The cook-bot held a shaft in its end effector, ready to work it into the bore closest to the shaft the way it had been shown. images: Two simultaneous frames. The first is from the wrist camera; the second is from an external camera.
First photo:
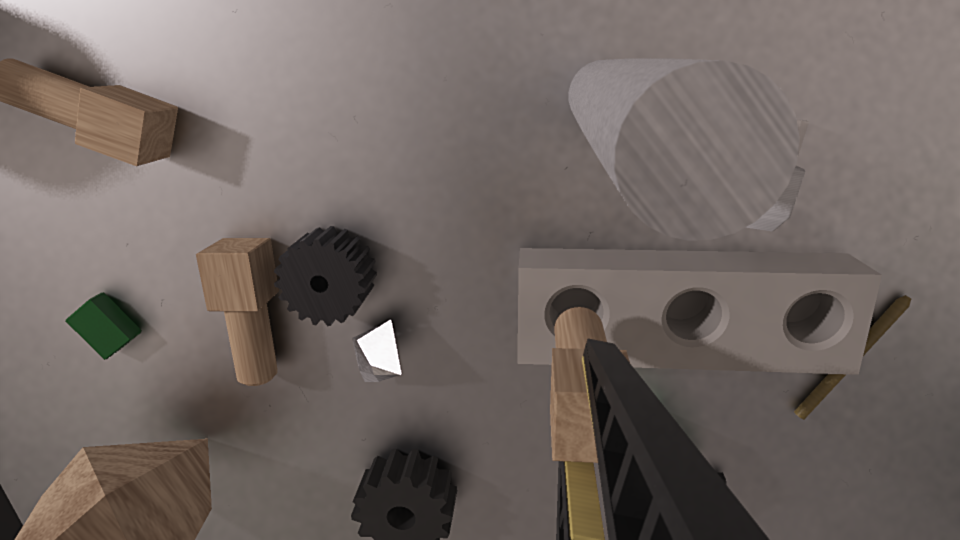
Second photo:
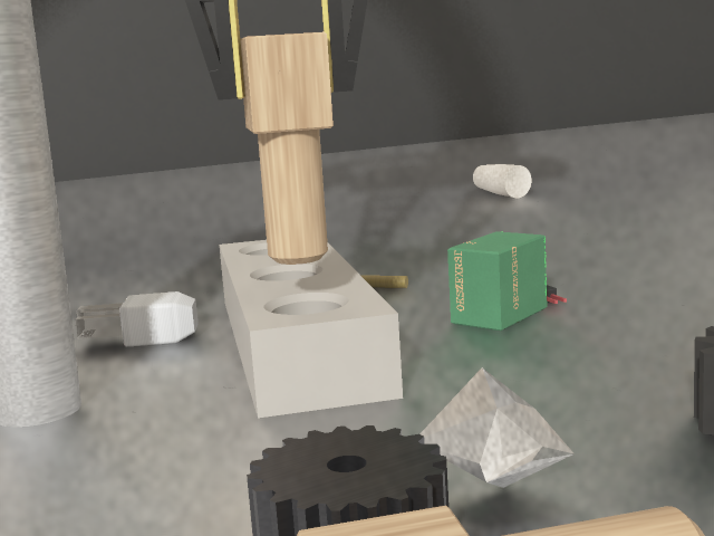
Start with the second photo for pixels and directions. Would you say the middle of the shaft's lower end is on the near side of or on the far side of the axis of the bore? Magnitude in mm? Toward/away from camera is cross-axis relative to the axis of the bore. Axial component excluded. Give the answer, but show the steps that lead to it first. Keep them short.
The second photo: tip at (298,259), bore at (306,303)
The first photo: tip at (578,326), bore at (576,314)
Let g be the gap along the axis, d the offset away from the second photo's camera, and s the offset to the right in the second photo
s ≈ -1.1 mm
In the second photo it looks 11.7 mm out along the axis: 0.97 g + 0.25 d = 11.7
In the first photo it looks -0.2 mm across the axis (right is positive): 0.95 d - 0.32 s = -0.2
Solving: g = 12.2 mm, d = -0.6 mm
Answer: near side, 0.6 mm
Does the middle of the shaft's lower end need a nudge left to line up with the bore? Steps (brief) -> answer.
Tip at (298,259), bore at (306,303)
Gap along the axis ≈ 12.2 mm
Pushed straight in, it lands at (302,304)
Its miss has a component of 4.3 px left
Scale that way ≈ 3.73 px/mm
Offset = 4.3 / 3.73 = 1.2 mm
Answer: no
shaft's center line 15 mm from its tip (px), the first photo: (581,347)
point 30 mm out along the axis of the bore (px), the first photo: (583,355)
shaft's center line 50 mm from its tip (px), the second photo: (283,67)
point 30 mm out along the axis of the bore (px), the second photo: (297,192)
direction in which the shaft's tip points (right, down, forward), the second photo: [0.06, 0.97, 0.22]
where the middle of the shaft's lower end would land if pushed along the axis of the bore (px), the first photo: (575,311)
